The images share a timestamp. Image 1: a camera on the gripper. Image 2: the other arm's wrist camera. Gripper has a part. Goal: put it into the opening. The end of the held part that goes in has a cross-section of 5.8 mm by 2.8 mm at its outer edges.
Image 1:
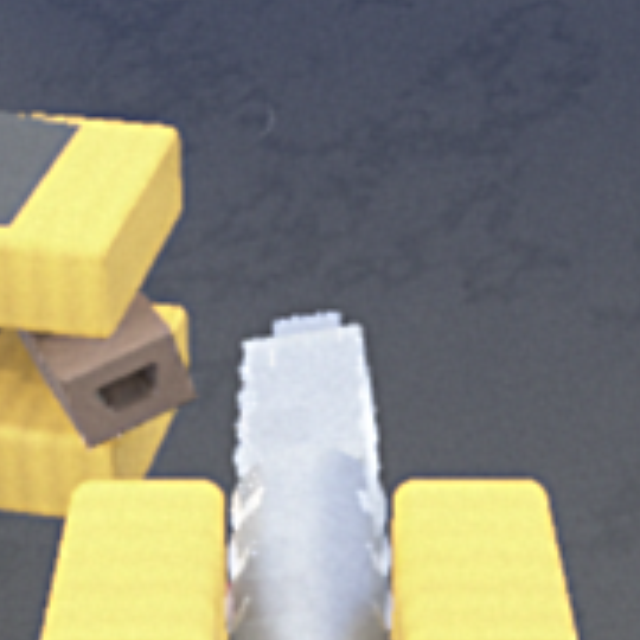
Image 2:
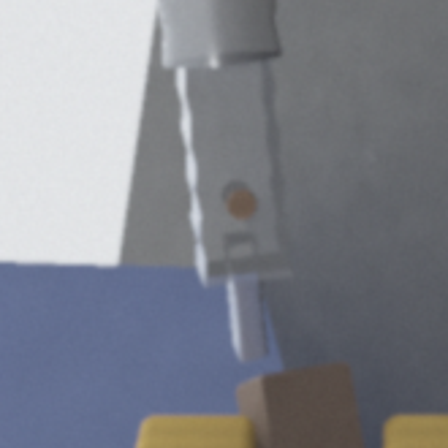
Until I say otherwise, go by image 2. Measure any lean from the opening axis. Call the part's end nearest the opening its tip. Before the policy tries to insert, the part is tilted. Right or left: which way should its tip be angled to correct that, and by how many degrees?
Right, 3.7 degrees
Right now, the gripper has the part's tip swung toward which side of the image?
Left
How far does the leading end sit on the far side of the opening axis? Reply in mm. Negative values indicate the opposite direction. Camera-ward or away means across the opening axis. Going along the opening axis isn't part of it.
15.6
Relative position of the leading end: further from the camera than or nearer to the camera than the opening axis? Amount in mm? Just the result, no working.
further, 15.6 mm
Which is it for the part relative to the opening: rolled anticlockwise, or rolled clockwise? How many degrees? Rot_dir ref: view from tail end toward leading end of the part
clockwise, 8.1°
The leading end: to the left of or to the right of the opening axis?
left
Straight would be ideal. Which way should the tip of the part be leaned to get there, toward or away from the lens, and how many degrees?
Toward the lens, 21.6°
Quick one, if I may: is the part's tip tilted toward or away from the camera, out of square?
Away
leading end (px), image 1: [308, 330]
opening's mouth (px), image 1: [130, 390]
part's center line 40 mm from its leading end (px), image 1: [309, 607]
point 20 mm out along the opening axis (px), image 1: [202, 488]
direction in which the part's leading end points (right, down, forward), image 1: [0.00, -0.38, 0.93]
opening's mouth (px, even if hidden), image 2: [290, 373]
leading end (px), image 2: [251, 352]
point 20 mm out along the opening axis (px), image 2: [251, 144]
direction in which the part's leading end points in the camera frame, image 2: [0.09, 0.98, 0.18]
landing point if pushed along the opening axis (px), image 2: [257, 387]
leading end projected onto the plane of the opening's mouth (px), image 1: [295, 317]
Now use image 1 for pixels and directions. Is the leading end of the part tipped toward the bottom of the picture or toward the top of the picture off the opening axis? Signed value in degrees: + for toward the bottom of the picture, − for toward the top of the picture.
-5.7
